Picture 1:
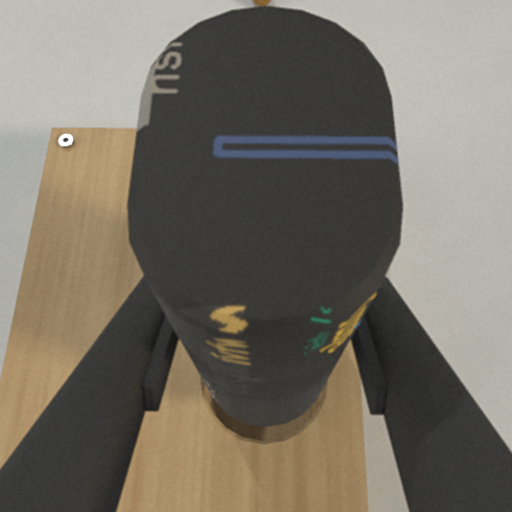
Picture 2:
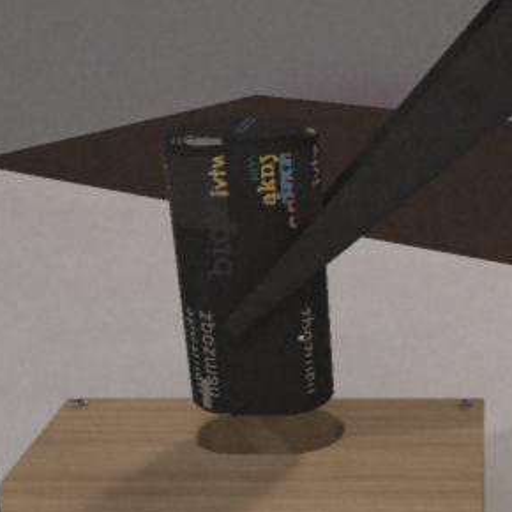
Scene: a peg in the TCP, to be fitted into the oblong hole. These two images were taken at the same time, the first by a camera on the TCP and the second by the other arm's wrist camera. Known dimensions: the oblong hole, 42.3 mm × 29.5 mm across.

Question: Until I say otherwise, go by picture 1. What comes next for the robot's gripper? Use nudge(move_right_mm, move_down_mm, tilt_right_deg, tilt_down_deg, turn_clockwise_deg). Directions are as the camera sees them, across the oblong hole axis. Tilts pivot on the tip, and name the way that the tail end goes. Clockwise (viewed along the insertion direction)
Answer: nudge(-0.3, 0.7, 0, 0, 0)
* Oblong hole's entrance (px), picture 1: [264, 350]
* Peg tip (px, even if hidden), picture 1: [265, 337]
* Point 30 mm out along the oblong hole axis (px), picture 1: [264, 313]
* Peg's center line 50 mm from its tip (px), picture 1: [265, 244]
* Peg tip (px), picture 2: [263, 397]
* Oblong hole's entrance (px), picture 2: [269, 430]
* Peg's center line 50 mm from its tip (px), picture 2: [248, 223]
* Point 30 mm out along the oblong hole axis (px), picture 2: [260, 331]
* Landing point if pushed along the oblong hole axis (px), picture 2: [266, 430]
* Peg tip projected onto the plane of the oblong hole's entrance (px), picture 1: [265, 348]
